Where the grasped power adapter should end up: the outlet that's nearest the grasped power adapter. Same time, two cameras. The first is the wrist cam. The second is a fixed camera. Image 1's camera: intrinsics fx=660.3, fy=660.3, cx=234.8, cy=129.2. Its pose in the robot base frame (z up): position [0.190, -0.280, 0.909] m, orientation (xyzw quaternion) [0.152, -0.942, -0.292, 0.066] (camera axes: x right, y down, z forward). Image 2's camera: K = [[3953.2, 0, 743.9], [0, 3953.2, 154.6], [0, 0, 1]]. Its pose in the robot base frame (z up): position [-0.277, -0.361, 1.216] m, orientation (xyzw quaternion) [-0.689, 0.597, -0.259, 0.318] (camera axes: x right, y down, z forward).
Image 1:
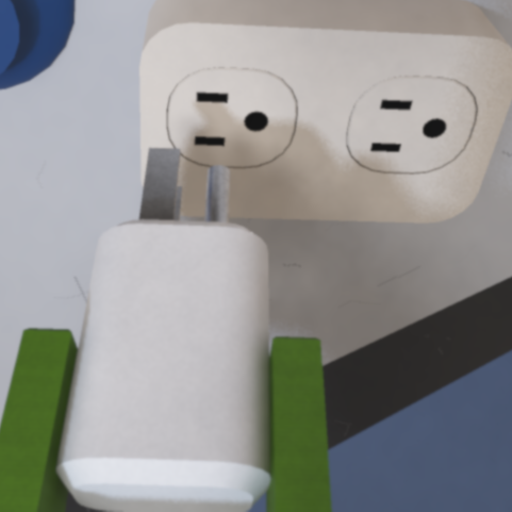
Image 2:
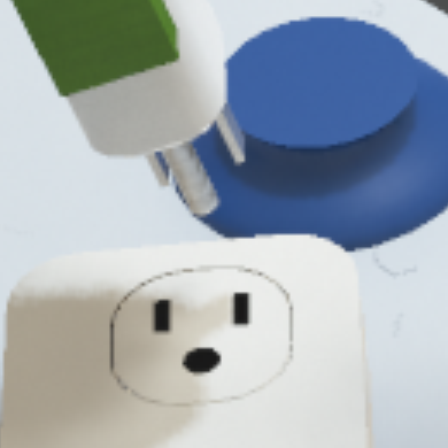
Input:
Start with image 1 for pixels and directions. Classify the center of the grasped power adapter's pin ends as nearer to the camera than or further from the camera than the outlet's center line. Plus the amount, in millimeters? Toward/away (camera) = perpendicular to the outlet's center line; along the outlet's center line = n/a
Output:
nearer, 3.7 mm
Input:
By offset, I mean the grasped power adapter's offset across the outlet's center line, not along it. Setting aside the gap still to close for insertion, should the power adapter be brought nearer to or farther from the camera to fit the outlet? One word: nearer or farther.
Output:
farther
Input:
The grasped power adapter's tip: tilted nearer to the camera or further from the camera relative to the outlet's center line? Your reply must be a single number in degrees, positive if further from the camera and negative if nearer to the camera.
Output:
-14
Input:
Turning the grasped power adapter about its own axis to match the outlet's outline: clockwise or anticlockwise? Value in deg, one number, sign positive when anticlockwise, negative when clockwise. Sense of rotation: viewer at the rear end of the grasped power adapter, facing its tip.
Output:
-2
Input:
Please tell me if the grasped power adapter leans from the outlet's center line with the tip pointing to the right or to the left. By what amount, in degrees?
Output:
right, 3 degrees
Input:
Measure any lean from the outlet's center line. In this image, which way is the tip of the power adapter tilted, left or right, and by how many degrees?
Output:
Right, 3 degrees
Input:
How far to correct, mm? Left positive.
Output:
-9.4 mm
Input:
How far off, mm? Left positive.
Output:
9.4 mm
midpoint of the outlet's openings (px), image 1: [232, 120]
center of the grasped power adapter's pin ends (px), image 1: [190, 169]
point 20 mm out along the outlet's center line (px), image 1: [234, 172]
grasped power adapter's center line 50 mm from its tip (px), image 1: [170, 417]
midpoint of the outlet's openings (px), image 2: [201, 334]
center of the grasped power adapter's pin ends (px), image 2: [204, 183]
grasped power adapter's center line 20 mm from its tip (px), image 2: [158, 90]
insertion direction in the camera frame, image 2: [0.02, 0.75, 0.66]
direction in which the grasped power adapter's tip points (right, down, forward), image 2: [0.27, 0.73, 0.63]
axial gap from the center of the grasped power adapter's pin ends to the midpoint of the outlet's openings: 23.6 mm
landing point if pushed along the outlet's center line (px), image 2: [220, 292]
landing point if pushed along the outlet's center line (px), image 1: [192, 108]
